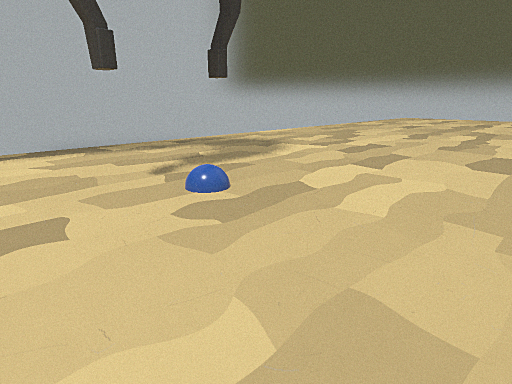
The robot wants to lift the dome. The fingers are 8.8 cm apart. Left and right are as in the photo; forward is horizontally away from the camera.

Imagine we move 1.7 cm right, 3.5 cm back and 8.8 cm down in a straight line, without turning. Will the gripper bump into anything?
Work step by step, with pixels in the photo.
Path of the gripper's tip: [170, 74] to [190, 198]
Height above the table: 7.7 cm to -1.1 cm
After 8.4 cm, a finger hits the table at [233, 169].
Answer: Yes.
